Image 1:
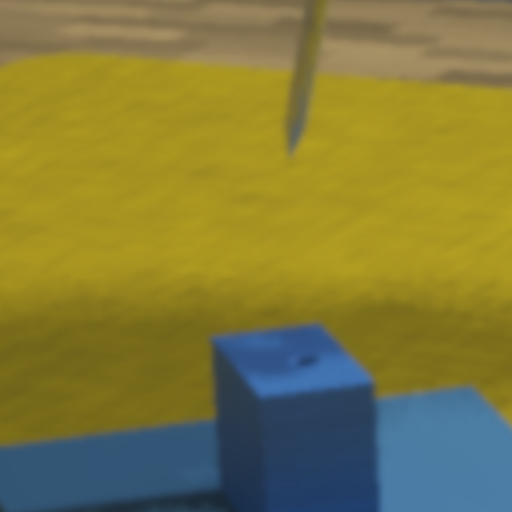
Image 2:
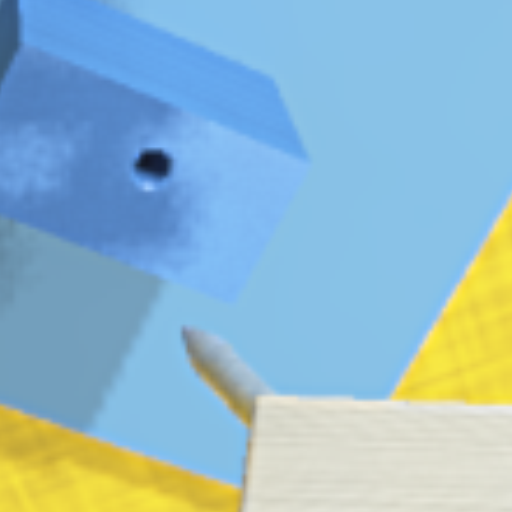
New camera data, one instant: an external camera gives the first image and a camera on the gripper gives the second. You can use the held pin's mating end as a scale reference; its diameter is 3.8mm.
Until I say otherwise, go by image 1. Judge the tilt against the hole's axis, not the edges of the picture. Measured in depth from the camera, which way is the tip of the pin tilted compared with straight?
Away from the camera
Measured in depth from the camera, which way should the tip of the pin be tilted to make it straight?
Toward the camera
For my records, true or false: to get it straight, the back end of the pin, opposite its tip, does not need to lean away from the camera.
False
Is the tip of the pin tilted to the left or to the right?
The tip is tilted to the left.
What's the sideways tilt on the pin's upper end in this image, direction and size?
Right, 12°
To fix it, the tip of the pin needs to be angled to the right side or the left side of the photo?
It needs to be angled to the right side.
